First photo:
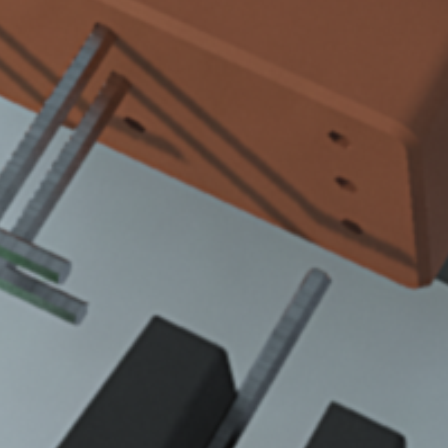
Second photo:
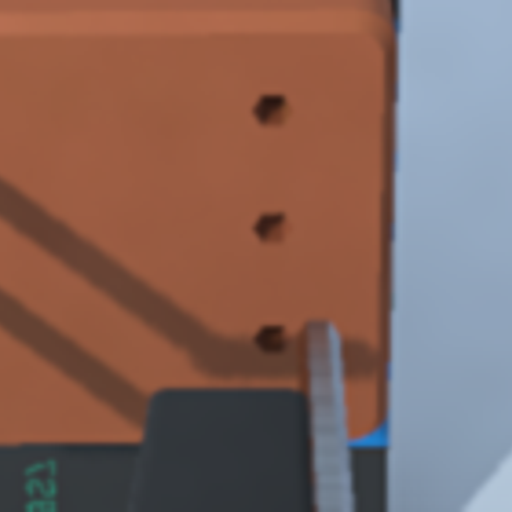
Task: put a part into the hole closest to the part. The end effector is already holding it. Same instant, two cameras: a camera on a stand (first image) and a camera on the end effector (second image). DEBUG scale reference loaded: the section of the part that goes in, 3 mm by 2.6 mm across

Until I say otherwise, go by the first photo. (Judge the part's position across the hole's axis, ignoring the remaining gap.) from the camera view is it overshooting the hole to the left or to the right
to the right

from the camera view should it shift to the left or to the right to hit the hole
to the left

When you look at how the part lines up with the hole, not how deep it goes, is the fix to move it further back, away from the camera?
Yes

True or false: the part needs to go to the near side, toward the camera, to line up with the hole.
False
